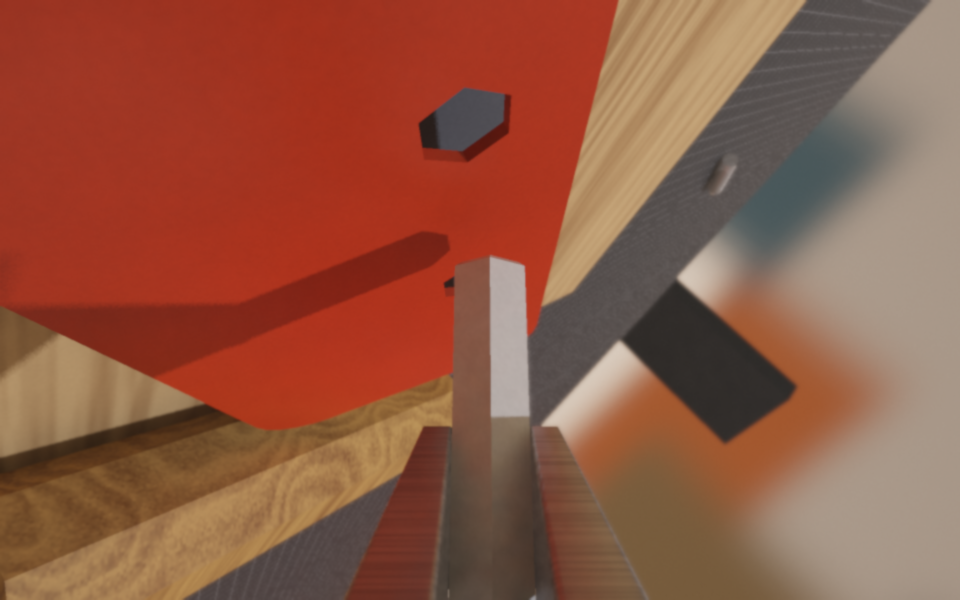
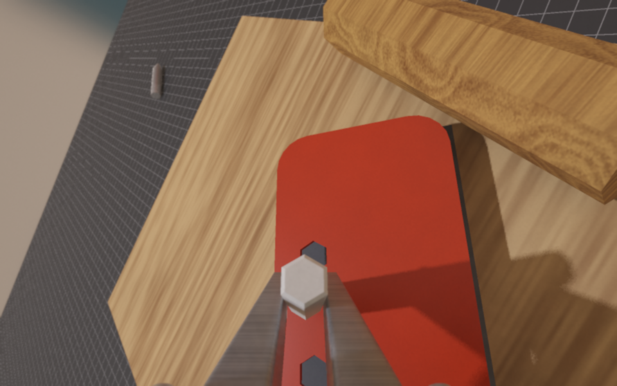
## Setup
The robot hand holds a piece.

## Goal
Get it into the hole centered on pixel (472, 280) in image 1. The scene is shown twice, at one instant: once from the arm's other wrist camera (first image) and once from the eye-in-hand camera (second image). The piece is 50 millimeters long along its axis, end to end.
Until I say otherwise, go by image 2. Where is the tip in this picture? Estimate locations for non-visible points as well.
(305, 302)
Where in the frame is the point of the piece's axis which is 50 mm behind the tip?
(304, 280)
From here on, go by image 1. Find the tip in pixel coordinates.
(489, 269)
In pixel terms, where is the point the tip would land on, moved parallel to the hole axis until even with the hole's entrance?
(472, 231)
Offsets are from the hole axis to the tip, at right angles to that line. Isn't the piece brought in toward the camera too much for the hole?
Yes
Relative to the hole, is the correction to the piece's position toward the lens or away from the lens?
Away from the lens
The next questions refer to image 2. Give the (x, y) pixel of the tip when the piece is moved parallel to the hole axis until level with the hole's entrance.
(312, 303)
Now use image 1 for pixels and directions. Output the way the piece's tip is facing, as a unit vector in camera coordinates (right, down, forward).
[0.00, -0.93, 0.37]
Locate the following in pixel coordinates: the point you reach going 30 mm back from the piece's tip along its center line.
(490, 491)
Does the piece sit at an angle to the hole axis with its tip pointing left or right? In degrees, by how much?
right, 21°
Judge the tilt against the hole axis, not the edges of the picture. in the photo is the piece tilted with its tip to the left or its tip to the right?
right
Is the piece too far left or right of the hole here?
right
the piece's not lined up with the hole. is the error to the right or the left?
to the right
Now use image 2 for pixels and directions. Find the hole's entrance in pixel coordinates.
(313, 256)
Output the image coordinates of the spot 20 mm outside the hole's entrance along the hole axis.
(291, 246)
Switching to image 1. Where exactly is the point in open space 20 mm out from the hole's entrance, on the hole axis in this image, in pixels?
(516, 384)
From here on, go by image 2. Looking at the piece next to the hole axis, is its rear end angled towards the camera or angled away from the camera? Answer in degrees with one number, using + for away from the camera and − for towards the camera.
-19
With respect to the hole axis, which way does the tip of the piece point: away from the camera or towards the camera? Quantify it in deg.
away, 19°
